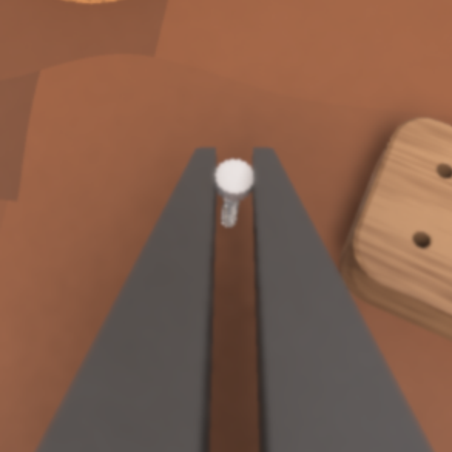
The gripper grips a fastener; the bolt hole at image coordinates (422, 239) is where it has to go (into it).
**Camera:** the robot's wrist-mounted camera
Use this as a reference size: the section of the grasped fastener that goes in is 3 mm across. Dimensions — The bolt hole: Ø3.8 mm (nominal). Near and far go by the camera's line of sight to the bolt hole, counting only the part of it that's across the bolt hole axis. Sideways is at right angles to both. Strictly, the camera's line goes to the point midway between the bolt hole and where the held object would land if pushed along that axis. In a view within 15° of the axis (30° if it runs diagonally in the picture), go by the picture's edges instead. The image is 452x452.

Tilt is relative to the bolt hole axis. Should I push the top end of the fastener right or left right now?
Right
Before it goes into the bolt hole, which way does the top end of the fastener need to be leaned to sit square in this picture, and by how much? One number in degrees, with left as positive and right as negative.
-2°
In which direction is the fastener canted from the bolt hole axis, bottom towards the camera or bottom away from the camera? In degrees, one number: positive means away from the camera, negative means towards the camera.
-3
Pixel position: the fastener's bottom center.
(228, 220)
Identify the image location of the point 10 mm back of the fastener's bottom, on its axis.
(231, 197)
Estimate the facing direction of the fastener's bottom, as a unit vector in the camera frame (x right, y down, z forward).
[-0.07, 0.49, 0.87]
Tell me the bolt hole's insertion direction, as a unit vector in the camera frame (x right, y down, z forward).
[-0.08, 0.44, 0.89]
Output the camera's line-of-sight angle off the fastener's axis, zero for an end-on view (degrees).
27
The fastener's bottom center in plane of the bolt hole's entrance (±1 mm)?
Yes
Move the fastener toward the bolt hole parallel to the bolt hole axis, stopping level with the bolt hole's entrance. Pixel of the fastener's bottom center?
(228, 221)
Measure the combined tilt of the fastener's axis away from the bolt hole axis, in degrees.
3
